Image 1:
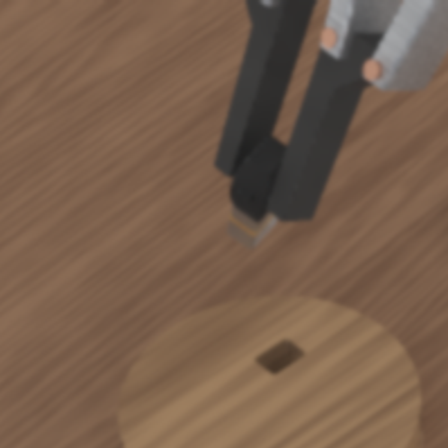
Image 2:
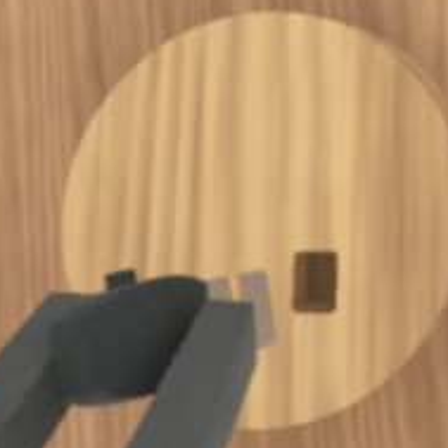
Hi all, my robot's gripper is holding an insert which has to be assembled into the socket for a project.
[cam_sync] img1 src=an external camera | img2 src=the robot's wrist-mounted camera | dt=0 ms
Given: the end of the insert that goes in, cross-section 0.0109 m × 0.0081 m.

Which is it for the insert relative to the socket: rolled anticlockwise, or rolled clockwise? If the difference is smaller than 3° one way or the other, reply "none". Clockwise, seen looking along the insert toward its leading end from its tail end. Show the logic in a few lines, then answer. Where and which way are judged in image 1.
Across its leading end, its midline runs from (238,218) to (263,236)
Matched to the socket, that would run from (240,215) to (260,238)
So it's rolled about 14° anticlockwise
Answer: anticlockwise
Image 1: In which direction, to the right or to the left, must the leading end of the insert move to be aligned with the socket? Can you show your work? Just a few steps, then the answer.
Leading end at (250,227), socket at (280,356)
Gap along the axis ≈ 44.8 mm
Pushed straight in, it lands at (265,359)
Its miss has a component of 14.9 px to the left
Scale that way ≈ 3.95 px/mm
Offset = 14.9 / 3.95 = 3.8 mm
Answer: right
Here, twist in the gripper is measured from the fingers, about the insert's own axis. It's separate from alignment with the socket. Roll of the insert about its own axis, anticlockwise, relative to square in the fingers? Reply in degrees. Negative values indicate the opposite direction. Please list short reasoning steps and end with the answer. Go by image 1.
Across its leading end, its midline runs from (238,218) to (263,236)
Square in the fingers, that would run from (241,215) to (260,239)
So it's rolled about 17° anticlockwise
Answer: 17
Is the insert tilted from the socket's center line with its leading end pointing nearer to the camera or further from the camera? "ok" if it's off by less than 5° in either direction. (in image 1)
further
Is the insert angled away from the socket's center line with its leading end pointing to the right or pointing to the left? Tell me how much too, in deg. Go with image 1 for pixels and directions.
left, 11°
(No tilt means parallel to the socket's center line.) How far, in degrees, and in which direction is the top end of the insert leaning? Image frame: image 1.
11° to the right
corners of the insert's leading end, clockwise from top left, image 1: (250,204), (276,222), (250,250), (225,232)
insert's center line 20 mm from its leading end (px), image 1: (262,183)
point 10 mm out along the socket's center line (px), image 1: (277,328)
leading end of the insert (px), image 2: (250,310)
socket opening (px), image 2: (315,282)
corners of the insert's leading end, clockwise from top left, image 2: (224,279), (266,269), (277,342), (234,352)
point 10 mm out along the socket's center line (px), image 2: (300,291)
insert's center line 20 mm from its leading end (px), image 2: (150,336)
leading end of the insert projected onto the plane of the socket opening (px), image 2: (325,263)
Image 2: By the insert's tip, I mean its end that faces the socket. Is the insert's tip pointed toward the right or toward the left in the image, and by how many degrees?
Toward the right, 21°
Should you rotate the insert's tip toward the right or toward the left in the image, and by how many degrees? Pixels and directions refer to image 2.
Toward the left, 21°
